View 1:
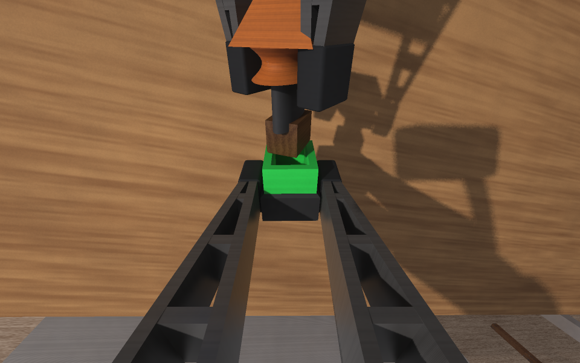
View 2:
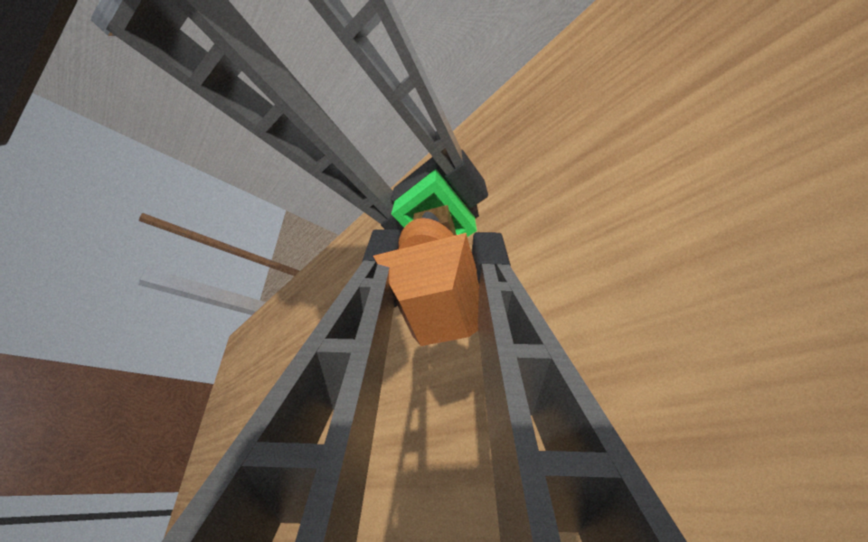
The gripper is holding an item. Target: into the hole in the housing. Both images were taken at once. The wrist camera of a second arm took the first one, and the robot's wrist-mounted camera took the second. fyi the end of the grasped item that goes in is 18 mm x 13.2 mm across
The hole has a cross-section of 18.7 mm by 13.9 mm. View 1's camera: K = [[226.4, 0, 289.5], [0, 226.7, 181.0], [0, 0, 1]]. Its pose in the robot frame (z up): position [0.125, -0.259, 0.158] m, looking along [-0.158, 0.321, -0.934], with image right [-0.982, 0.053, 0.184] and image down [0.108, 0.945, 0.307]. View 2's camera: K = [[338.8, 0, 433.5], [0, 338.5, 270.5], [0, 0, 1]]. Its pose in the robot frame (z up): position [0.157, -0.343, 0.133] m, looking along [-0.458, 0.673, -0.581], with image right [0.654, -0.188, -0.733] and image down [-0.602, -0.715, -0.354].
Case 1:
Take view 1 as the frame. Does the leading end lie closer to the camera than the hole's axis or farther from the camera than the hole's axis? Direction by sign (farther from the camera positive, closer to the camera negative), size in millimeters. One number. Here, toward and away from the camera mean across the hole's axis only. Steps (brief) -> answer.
View 1: leading end at (289, 146), hole at (289, 153)
View 2: leading end at (437, 228), hole at (434, 222)
Let g be the gap along the axis, d the offset away from view 1's camera, and s the offset to the right in view 1
s ≈ -0.1 mm
In view 1 it looks 2.8 mm out along the axis: 0.89 g + 0.46 d = 2.8
In view 2 it looks 1.2 mm across the axis (right is positive): 0.64 d - 0.76 s = 1.2
Solving: g = 2.2 mm, d = 1.8 mm
=> +1.8
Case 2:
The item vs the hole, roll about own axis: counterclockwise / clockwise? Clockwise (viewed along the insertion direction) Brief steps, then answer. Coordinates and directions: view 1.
Across its leading end, its midline runs from (276, 144) to (303, 149)
Matched to the hole, that would run from (275, 146) to (303, 146)
So it's rolled about 22° clockwise
=> Clockwise
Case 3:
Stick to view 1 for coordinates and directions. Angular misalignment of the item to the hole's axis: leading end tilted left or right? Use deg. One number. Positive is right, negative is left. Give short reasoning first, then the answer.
Leading end at (289, 146)
30 mm back along its center line: (289, 71)
If it were straight, that would be at (289, 71)
The difference has a component of 0.0 px right
At about 2.74 px/mm, that's 0.0 / 2.74 = 0.0 mm
Its tail end leans asin(0.0 / 30) = 0° that way
=> 0
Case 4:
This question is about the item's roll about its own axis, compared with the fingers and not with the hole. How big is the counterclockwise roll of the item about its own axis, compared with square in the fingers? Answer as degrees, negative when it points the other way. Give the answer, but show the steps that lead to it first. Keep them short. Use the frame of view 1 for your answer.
Across its leading end, its midline runs from (276, 144) to (303, 149)
Square in the fingers, that would run from (279, 142) to (301, 150)
So it's rolled about 18° counterclockwise
=> +18
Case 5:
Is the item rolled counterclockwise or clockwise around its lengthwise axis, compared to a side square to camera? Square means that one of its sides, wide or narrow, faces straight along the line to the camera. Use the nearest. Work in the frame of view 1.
Clockwise
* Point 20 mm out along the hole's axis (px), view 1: (289, 107)
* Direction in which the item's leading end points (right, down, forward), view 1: [0.00, 0.82, 0.57]
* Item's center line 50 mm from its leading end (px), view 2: (435, 317)
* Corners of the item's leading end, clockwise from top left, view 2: (415, 213), (447, 205), (458, 242), (428, 249)
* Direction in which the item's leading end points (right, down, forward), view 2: [0.02, -0.59, 0.81]
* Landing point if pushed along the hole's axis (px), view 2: (437, 225)
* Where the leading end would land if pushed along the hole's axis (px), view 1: (289, 151)
